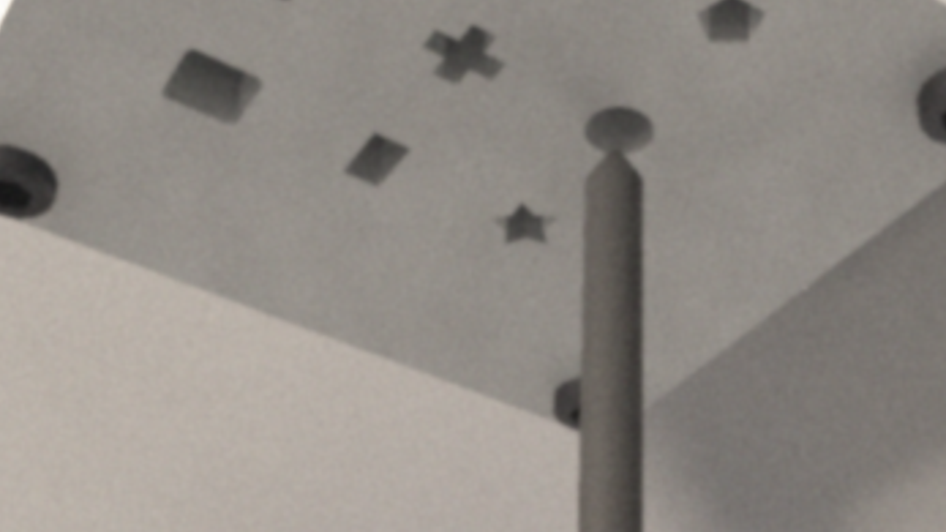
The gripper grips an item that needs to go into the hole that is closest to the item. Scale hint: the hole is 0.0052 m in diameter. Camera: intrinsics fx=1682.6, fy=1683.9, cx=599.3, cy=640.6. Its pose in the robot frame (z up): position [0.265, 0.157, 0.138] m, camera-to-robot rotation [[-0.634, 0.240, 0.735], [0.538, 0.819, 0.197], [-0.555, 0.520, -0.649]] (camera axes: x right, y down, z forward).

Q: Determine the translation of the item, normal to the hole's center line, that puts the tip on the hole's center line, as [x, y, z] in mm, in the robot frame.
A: [-0.6, -0.1, 0.0]
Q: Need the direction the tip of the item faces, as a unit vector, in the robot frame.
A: [0.08, -0.65, -0.75]
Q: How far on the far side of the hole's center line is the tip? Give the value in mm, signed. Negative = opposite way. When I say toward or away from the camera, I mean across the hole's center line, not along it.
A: 1
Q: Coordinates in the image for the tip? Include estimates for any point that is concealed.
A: [614, 156]
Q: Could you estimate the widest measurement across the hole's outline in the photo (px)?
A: 69
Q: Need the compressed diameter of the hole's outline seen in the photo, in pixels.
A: 48
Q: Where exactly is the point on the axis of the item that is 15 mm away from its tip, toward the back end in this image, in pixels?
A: [612, 324]
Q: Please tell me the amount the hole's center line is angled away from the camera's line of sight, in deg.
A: 48
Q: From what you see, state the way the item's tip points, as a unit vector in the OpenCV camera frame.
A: [0.01, -0.91, 0.42]
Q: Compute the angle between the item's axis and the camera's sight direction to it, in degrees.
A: 49
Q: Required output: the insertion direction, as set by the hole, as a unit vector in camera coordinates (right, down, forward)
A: [0.02, -0.91, 0.42]
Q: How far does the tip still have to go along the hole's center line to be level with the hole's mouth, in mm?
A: 2 mm
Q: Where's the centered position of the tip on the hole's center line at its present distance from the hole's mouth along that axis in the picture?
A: [619, 151]
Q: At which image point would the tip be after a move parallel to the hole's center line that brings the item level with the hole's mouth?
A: [615, 136]
